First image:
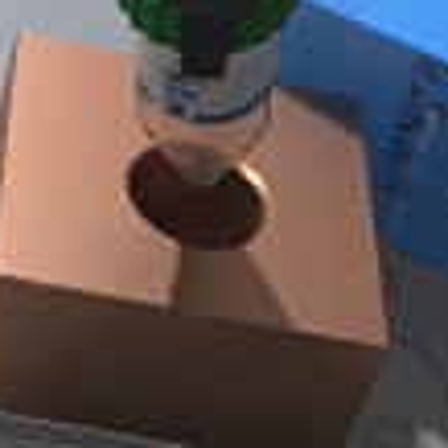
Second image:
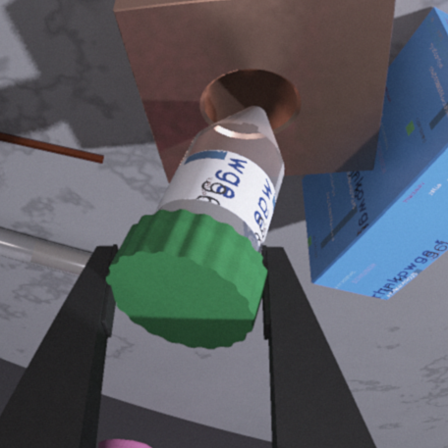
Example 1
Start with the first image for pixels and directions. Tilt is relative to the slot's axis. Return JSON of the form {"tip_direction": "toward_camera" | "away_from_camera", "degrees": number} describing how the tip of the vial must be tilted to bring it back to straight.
{"tip_direction": "toward_camera", "degrees": 16.6}
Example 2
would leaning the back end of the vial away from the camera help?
yes
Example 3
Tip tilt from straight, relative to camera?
16.6° away from the camera.
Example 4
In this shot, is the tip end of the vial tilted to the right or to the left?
It's tilted to the right.
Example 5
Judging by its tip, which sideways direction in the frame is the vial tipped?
Right
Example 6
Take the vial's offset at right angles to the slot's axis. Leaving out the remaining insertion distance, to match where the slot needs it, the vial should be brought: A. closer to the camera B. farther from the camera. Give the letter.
A
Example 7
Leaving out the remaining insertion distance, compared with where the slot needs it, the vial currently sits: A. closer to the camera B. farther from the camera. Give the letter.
B
